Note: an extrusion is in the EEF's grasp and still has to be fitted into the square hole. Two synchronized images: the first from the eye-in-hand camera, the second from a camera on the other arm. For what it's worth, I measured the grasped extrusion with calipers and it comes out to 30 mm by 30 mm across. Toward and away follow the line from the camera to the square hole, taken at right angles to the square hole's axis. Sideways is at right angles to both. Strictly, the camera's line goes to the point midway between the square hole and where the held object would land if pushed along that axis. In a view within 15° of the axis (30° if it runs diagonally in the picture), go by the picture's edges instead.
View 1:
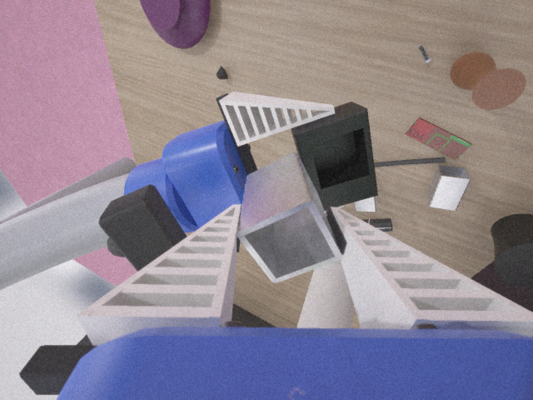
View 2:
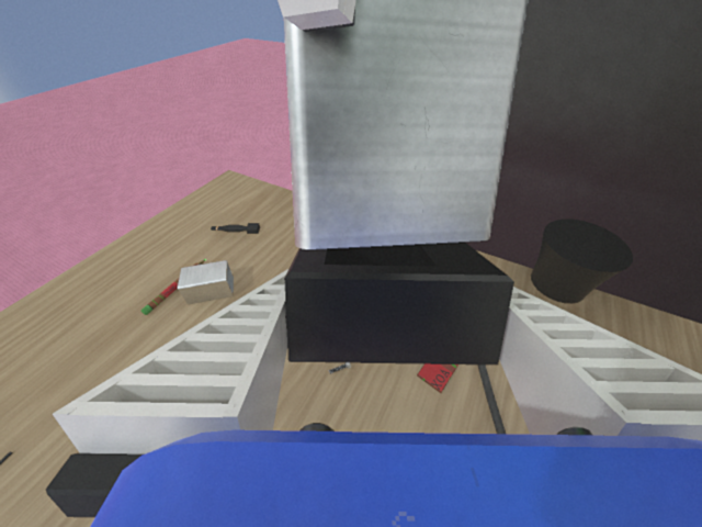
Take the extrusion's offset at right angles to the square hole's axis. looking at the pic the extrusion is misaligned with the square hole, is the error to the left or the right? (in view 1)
to the left
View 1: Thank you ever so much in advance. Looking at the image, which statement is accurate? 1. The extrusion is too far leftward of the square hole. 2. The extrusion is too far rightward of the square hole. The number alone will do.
1
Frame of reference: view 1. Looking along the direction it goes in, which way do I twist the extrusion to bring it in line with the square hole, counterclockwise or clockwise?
Twist it 10° clockwise.
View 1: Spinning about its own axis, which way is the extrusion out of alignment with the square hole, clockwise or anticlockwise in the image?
It's out anticlockwise.
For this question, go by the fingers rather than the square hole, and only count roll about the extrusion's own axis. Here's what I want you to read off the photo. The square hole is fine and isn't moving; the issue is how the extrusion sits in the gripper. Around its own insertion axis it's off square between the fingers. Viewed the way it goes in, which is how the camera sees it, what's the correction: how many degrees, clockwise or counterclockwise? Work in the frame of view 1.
31 degrees clockwise
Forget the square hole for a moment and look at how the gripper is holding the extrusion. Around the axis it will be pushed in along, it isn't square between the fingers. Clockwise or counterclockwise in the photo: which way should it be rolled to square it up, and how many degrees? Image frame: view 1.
clockwise, 31 degrees
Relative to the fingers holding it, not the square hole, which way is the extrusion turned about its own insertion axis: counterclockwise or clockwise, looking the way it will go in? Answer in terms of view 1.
Counterclockwise
